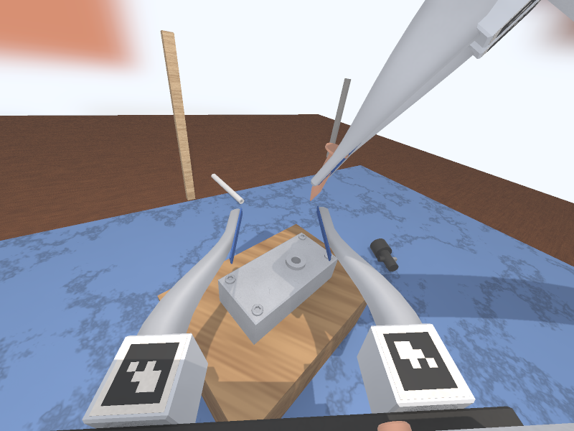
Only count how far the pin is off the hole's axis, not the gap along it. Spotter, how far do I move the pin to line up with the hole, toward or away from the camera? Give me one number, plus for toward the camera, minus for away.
-7.5 mm

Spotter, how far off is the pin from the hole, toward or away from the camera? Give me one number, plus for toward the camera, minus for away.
+7.5 mm

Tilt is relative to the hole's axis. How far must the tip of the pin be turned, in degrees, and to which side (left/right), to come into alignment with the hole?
13 degrees, right

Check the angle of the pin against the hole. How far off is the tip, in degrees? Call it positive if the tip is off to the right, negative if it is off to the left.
-13°

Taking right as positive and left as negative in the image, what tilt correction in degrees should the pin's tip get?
13°
